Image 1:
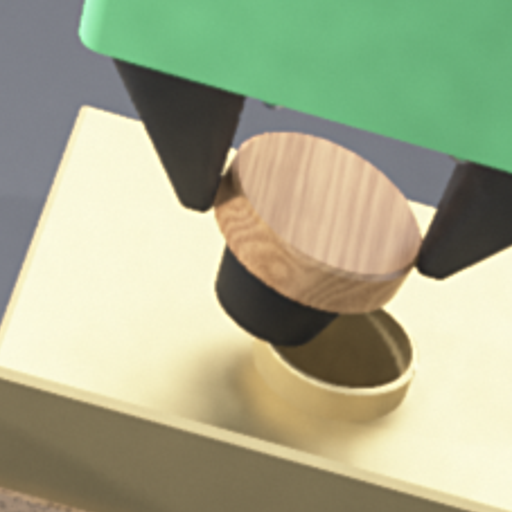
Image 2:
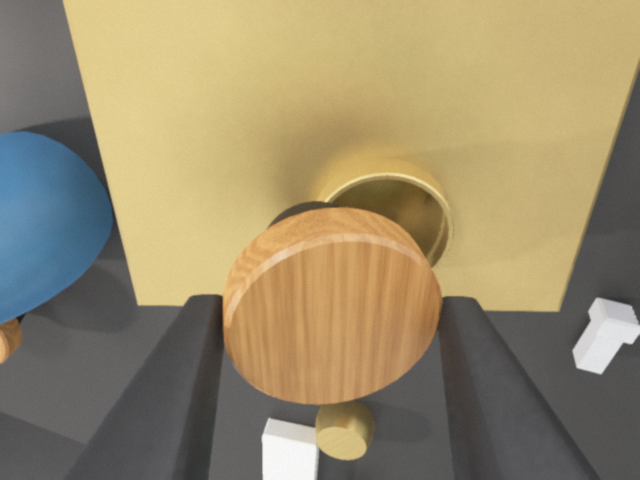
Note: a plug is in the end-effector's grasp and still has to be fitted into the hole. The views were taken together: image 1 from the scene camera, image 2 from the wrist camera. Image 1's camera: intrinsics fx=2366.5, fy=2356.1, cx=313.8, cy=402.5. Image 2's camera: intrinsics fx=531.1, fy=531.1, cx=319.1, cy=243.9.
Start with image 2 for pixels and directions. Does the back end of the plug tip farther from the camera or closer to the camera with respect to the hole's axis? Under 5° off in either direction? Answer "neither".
neither

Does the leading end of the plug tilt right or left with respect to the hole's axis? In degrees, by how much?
Left, 11°
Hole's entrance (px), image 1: (341, 337)
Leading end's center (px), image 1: (267, 304)
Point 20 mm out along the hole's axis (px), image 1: (367, 264)
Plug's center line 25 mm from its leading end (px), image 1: (320, 217)
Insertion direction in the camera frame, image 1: [-0.26, 0.72, 0.64]
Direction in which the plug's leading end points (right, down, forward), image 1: [-0.44, 0.66, 0.61]
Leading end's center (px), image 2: (312, 246)
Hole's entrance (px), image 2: (382, 237)
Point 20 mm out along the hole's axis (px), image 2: (390, 290)
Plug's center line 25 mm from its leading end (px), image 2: (332, 315)
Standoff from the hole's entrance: 3 mm
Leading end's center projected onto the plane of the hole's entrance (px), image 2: (312, 238)
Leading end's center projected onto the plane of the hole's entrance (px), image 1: (263, 316)
